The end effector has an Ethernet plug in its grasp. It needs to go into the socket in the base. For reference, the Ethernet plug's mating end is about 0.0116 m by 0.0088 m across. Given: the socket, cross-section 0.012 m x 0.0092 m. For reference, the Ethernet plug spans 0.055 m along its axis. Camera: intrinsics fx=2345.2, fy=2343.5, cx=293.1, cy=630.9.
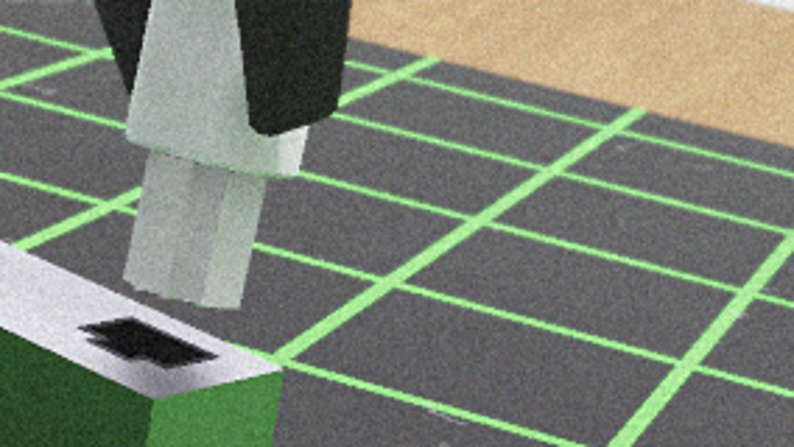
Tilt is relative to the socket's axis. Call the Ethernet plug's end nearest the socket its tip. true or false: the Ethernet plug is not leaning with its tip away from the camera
true

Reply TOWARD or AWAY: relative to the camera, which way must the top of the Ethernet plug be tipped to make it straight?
TOWARD

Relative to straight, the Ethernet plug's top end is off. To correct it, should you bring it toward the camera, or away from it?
toward

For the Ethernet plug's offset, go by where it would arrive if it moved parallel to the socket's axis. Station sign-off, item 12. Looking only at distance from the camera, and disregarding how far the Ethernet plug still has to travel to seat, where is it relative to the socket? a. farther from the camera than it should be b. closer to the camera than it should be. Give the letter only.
a

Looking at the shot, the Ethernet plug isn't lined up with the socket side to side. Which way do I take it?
Left

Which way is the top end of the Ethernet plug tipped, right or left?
It's tipped right.

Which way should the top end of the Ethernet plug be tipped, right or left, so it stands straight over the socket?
It should be tipped left.
